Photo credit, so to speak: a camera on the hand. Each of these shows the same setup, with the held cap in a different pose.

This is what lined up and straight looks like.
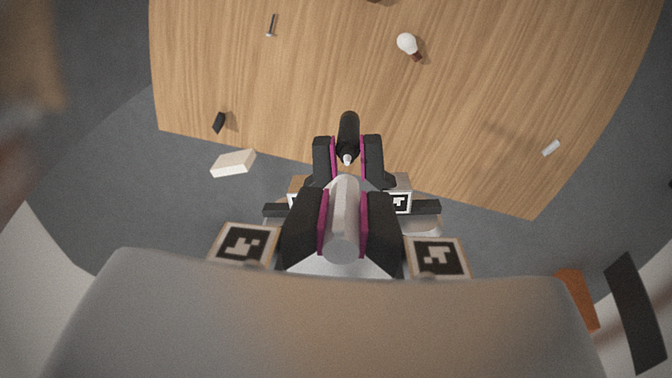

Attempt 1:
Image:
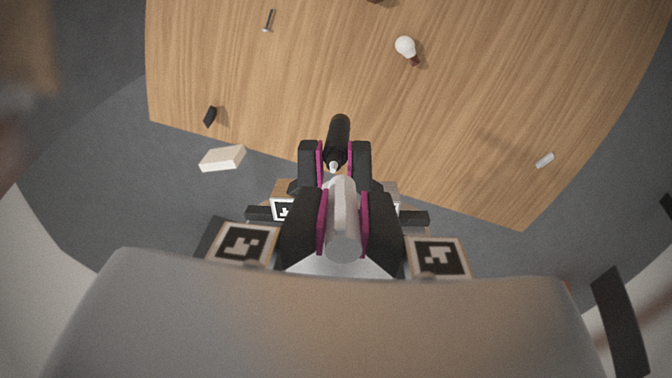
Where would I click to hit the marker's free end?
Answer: [332, 170]

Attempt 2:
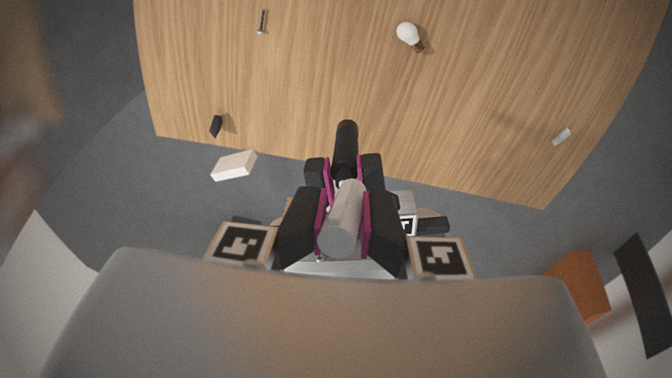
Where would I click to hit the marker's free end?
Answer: [343, 191]

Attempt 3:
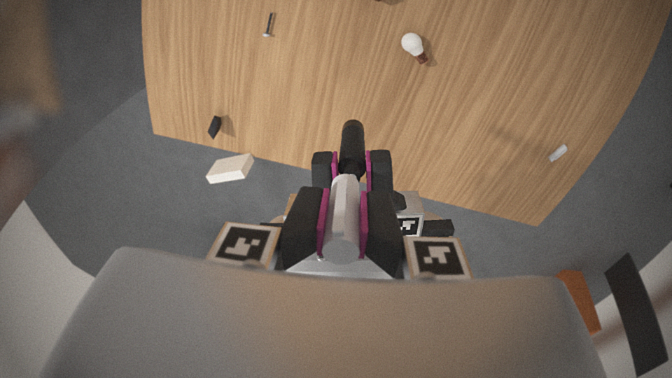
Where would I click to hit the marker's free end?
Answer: [351, 185]
